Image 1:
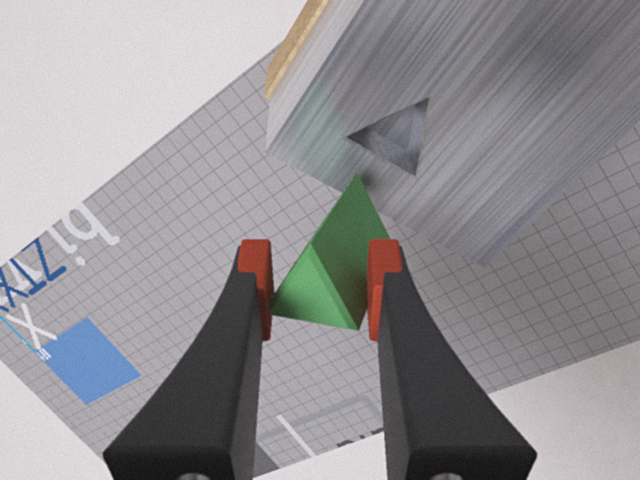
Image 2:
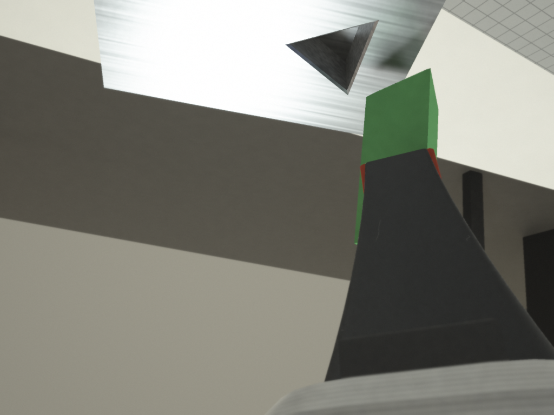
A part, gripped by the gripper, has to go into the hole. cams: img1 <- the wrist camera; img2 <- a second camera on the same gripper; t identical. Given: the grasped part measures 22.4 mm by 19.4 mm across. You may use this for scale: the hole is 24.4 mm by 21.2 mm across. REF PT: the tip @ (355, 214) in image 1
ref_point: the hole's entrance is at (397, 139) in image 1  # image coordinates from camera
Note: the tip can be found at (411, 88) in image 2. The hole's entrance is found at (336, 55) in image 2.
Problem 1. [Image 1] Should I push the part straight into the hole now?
Not yet. Tilt the part's back end 14° right and 15° to the far side, pivoting on its tip. Twist it 32° clockwise, as seen from its back end. Move the part 15 mm right and 16 mm to the near side. Then guide it straight in.
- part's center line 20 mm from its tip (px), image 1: (338, 244)
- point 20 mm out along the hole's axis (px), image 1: (407, 178)
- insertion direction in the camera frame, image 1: [-0.03, -0.62, 0.79]
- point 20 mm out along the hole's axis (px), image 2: (338, 101)
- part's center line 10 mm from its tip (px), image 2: (409, 120)
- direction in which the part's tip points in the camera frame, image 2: [0.12, -0.95, 0.28]
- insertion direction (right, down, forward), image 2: [0.05, -0.80, 0.59]
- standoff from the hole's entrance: 9 mm
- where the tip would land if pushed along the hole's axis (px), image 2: (407, 69)
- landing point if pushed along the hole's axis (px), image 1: (353, 196)
